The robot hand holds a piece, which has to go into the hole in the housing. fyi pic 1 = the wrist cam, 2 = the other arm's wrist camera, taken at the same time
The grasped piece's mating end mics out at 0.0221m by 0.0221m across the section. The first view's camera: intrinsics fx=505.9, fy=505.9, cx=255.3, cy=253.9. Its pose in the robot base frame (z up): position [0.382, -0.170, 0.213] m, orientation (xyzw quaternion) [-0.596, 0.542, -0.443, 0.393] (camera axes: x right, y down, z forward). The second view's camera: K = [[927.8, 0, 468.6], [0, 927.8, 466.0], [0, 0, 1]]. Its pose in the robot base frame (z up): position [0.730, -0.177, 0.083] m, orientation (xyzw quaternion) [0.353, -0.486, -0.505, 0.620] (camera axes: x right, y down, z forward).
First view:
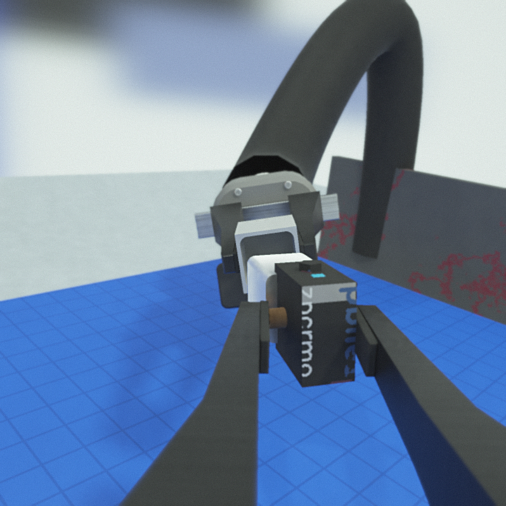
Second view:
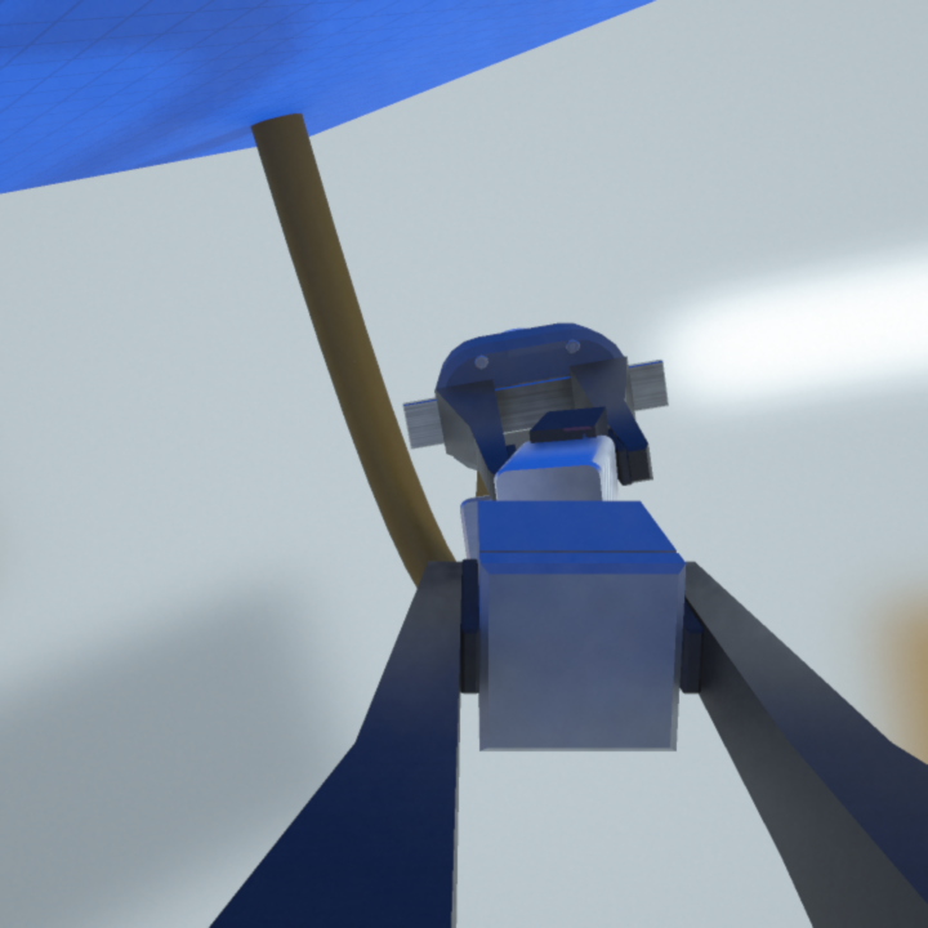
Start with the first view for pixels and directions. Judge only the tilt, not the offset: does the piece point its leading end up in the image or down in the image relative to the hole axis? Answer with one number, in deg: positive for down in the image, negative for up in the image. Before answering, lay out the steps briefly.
Leading end at (276, 283)
50 mm back along its center line: (324, 330)
If it were straight, that would be at (282, 335)
The difference has a component of 3.9 px up in the image
At about 3.5 px/mm, that's 3.9 / 3.5 = 1.1 mm
Its back end leans asin(1.1 / 50) = 1° that way, so its leading end points down in the image
Answer: 1
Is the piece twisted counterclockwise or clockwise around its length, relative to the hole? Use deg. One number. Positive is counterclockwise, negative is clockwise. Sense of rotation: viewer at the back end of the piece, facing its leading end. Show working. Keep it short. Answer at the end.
Across its leading end, its midline runs from (248, 285) to (304, 281)
Matched to the hole, that would run from (248, 289) to (304, 277)
So it's rolled about 7° clockwise
Answer: -7
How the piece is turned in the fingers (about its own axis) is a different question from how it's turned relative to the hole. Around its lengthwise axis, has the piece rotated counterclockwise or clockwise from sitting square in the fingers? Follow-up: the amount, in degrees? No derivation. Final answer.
3° counterclockwise
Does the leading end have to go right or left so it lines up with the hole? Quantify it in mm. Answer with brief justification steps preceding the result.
Leading end at (276, 283), hole at (269, 260)
Gap along the axis ≈ 33.9 mm
Pushed straight in, it lands at (274, 261)
Its miss has a component of 4.9 px right
Scale that way ≈ 2.33 px/mm
Offset = 4.9 / 2.33 = 2.1 mm
Answer: 2.1 mm left
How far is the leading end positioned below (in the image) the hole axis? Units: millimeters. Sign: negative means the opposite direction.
0.5
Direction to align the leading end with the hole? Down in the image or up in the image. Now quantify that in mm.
0.5 mm up
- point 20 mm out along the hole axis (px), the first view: (270, 272)
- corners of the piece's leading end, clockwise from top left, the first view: (247, 257), (304, 253), (304, 308), (249, 313)
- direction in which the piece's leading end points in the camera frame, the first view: [-0.21, -0.20, 0.96]
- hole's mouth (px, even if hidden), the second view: (557, 578)
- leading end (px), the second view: (551, 519)
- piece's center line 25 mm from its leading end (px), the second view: (567, 489)
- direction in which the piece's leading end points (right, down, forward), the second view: [-0.23, 0.21, -0.95]
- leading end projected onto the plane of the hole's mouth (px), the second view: (569, 573)
